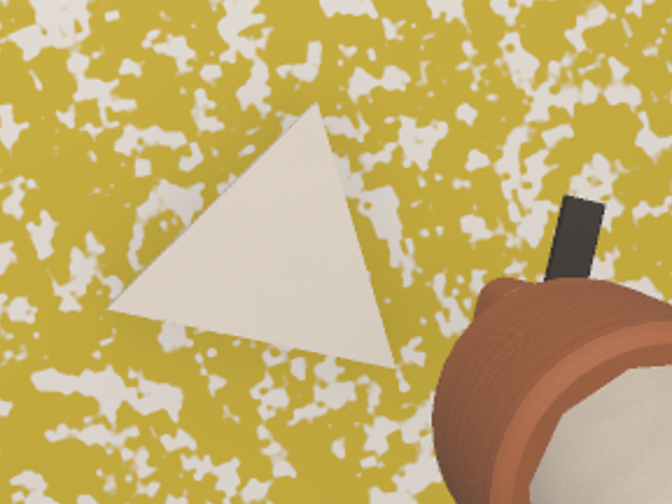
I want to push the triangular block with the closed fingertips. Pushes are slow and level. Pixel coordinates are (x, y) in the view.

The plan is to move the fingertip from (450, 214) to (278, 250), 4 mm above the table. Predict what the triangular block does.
It slides along with almost no turn.
